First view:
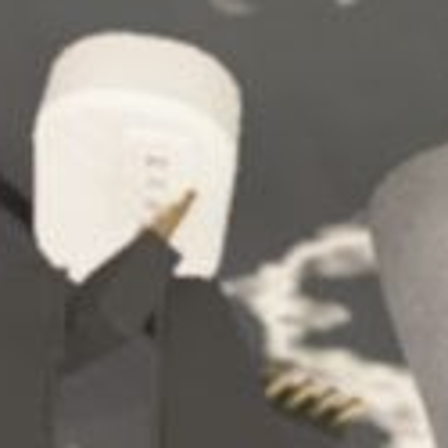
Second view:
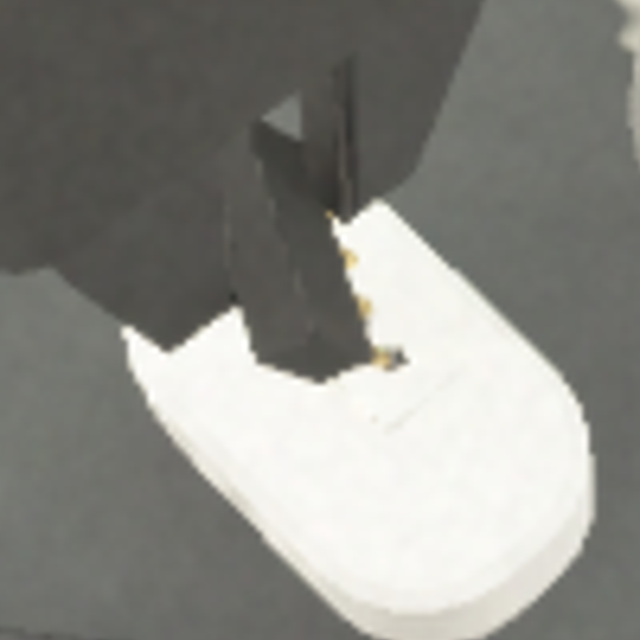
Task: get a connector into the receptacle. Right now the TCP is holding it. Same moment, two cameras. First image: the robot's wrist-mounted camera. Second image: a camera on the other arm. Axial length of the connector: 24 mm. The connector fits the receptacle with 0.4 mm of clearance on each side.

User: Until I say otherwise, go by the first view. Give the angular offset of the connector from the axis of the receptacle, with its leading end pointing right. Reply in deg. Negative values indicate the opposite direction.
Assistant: 21

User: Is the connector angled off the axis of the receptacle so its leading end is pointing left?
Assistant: no

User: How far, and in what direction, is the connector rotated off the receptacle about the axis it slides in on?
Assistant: 26 degrees clockwise

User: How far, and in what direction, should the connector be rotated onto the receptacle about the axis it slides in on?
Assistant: 26 degrees counterclockwise

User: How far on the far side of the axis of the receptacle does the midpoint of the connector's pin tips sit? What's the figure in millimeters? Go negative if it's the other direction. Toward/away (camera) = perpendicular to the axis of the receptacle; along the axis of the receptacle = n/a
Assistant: 0

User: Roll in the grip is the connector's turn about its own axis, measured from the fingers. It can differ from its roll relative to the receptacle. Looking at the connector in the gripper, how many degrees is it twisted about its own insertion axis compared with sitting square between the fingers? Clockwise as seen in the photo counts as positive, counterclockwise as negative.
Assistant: 26°

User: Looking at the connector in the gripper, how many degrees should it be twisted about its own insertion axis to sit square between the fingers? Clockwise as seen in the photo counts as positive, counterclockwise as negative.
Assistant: -26°

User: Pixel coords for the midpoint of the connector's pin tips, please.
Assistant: (167, 211)

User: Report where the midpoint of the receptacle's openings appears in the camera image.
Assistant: (154, 197)

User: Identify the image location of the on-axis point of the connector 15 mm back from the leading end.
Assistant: (115, 291)

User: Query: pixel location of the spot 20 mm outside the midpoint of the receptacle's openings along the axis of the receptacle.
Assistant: (133, 323)

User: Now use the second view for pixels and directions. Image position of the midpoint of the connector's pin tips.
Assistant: (358, 285)

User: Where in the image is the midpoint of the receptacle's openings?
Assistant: (338, 304)

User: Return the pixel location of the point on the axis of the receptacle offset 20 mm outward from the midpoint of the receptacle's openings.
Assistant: (307, 207)

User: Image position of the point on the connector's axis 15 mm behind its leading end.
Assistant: (291, 255)

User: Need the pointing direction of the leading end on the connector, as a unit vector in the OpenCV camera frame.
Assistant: [0.26, 0.09, 0.96]

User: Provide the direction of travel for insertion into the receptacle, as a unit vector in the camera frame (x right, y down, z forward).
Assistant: [0.00, 0.34, 0.94]

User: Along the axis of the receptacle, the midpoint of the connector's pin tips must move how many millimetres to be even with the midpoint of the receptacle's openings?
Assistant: 2 mm

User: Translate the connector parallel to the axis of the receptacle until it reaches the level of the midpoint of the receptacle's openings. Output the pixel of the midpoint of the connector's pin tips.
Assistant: (360, 293)

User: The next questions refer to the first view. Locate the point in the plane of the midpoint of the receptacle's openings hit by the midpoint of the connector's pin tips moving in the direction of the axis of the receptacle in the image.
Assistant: (169, 201)
